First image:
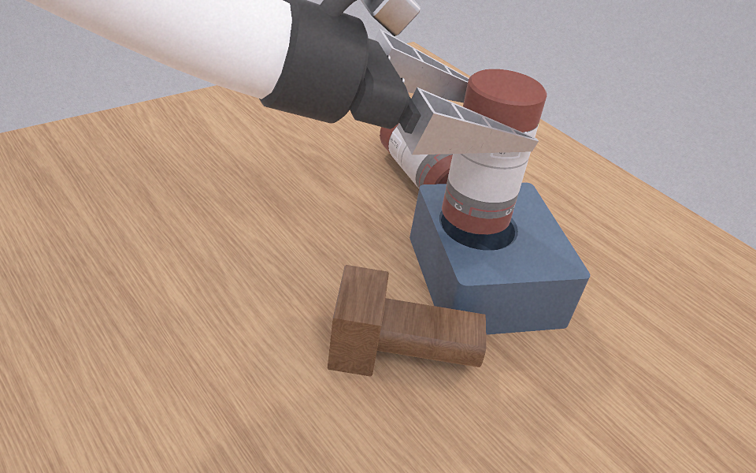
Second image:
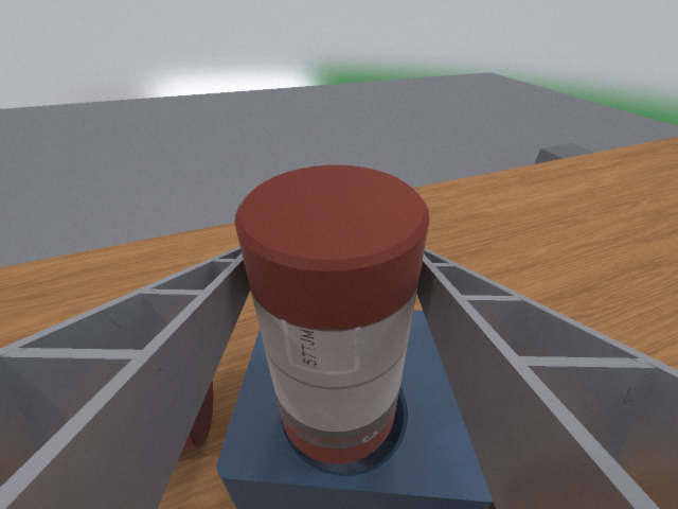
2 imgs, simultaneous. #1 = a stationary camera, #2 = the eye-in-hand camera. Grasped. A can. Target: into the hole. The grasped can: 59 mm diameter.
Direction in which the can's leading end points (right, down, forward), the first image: [-0.11, 0.79, 0.61]
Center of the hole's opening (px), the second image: (344, 405)
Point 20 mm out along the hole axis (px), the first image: (483, 205)
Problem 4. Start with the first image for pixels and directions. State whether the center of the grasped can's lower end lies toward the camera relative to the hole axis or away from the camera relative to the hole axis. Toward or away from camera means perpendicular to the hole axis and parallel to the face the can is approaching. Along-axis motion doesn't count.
Away
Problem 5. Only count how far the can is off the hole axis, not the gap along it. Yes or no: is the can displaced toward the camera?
No
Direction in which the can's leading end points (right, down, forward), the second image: [0.01, 0.78, 0.62]
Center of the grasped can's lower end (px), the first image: (475, 214)
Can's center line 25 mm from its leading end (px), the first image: (481, 190)
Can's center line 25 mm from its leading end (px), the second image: (337, 376)
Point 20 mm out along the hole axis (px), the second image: (345, 385)
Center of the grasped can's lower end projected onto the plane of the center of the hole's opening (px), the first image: (473, 221)
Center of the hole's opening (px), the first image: (478, 224)
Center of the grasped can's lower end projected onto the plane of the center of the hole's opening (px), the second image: (337, 410)
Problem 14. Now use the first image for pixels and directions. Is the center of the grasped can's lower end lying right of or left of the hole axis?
Left
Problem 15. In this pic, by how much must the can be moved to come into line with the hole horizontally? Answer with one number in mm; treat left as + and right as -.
-4.4 mm
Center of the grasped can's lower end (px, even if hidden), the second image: (338, 403)
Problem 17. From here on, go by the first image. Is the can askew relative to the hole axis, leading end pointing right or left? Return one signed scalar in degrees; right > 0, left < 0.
1
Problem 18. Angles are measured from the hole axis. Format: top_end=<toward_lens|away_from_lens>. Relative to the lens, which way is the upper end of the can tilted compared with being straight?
top_end=away_from_lens
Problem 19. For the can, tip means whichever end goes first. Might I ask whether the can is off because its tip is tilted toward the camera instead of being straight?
Yes
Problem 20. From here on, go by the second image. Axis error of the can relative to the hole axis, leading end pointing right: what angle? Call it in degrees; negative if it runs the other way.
2
